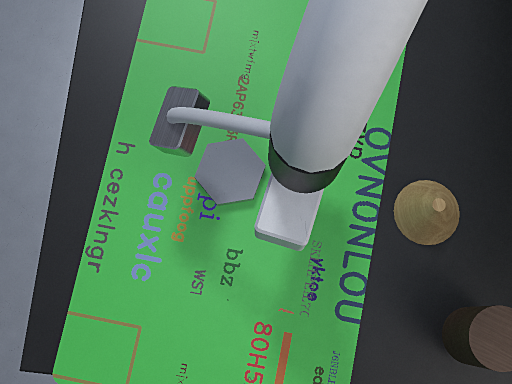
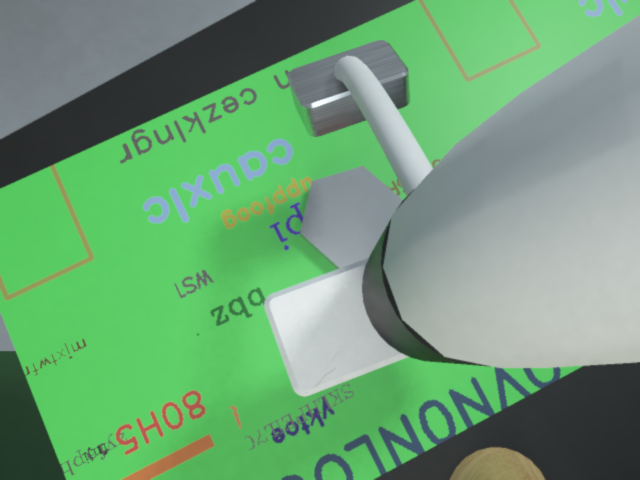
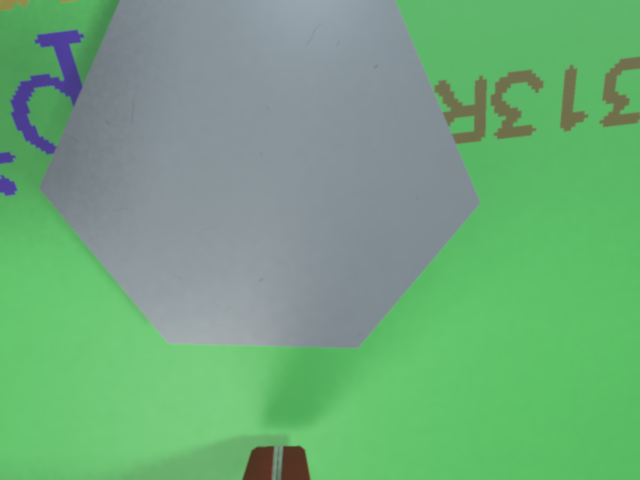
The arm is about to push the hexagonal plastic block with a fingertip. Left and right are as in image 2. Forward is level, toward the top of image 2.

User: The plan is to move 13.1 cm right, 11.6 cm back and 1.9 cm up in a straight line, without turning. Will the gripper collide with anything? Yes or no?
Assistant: No
